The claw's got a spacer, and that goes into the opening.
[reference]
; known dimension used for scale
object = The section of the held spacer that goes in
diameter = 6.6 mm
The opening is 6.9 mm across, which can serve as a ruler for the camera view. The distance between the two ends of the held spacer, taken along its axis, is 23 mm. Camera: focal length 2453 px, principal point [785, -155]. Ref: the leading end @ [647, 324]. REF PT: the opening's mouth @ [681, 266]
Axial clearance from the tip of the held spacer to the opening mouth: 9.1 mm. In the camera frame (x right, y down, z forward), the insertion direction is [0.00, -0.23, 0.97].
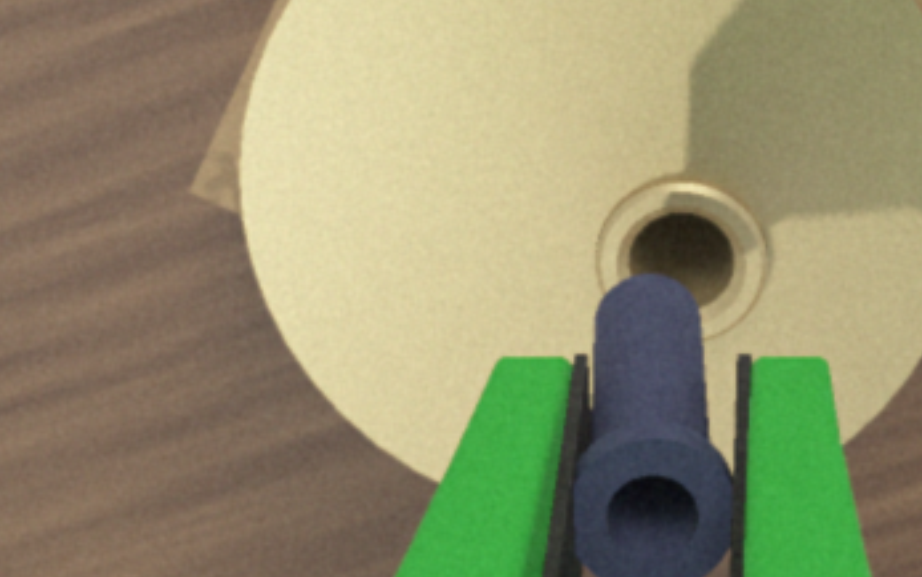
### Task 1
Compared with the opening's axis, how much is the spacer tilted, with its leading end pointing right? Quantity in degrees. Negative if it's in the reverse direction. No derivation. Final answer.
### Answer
-4
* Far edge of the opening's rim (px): [675, 315]
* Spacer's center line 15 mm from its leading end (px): [650, 441]
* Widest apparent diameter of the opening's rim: 107 px
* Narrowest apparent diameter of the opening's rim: 99 px
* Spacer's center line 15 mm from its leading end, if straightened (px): [632, 439]
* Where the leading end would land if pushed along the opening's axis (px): [655, 264]
